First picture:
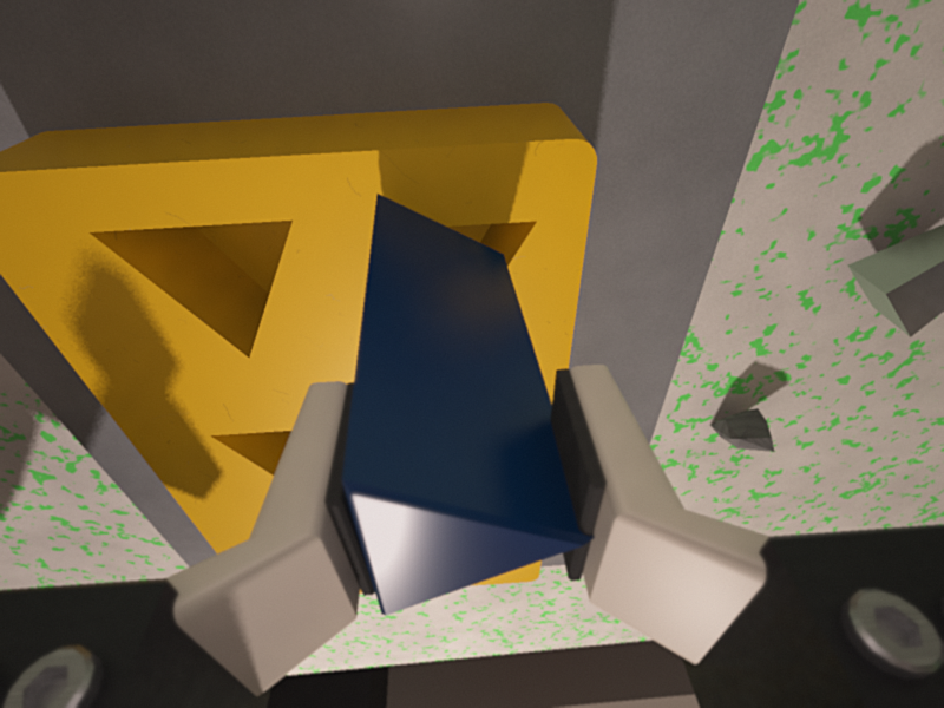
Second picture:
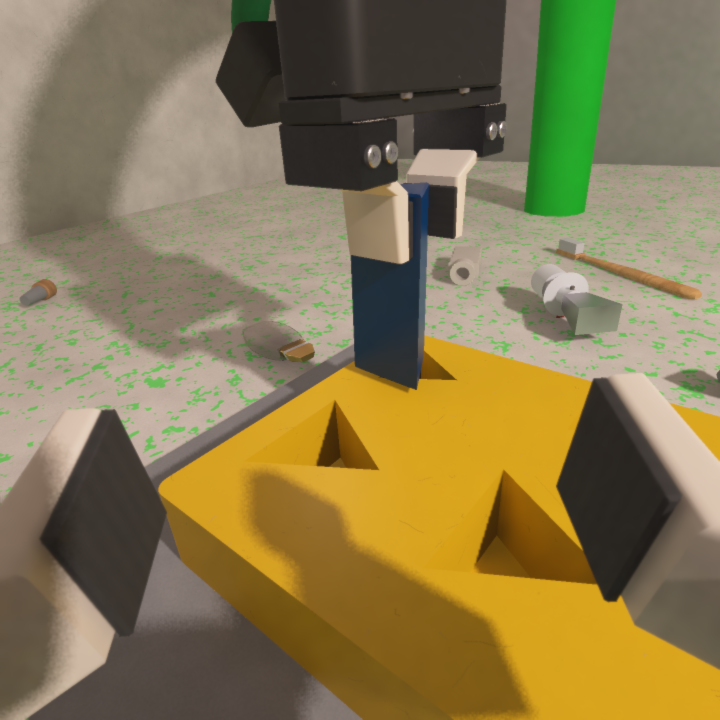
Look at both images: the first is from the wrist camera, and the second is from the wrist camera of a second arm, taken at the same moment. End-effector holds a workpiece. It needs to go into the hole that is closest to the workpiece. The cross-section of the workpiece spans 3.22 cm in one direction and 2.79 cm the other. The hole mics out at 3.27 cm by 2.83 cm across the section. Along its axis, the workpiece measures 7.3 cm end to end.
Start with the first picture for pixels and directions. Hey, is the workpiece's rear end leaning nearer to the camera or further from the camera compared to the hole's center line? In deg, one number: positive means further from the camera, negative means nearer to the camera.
0

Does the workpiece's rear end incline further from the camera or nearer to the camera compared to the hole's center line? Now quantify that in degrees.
0°

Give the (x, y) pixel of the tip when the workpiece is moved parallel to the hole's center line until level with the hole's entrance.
(425, 251)

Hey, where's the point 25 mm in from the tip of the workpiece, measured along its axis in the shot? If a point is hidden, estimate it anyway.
(429, 318)

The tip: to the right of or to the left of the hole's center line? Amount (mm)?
10 mm left

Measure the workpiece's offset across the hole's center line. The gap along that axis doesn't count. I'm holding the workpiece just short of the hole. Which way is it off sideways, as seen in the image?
Left.

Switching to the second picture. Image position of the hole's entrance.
(418, 367)

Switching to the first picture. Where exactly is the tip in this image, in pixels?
(425, 256)

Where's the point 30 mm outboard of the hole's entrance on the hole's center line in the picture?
(477, 337)

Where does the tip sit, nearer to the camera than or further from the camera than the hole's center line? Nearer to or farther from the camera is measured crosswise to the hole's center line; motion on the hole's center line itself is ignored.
nearer

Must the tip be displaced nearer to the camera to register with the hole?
no

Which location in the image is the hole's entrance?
(468, 261)

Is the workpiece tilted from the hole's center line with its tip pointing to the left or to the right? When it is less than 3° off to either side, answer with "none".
none

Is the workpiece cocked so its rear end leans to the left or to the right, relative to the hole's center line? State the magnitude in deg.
2° right

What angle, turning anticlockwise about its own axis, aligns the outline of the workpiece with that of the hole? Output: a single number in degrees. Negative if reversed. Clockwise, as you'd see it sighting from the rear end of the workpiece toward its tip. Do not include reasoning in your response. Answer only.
32

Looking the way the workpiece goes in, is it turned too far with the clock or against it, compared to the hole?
With it

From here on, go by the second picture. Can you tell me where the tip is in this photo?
(398, 371)

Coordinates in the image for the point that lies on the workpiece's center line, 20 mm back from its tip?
(398, 326)

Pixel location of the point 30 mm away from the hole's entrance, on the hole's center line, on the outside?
(418, 302)

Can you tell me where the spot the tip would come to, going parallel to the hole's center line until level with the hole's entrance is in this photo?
(398, 375)

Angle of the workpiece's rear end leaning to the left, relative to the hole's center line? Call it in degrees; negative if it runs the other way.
-1

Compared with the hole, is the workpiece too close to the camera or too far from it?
Too close

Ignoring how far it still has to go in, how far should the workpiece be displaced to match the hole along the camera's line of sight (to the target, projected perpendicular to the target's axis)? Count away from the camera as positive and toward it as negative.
+7 mm
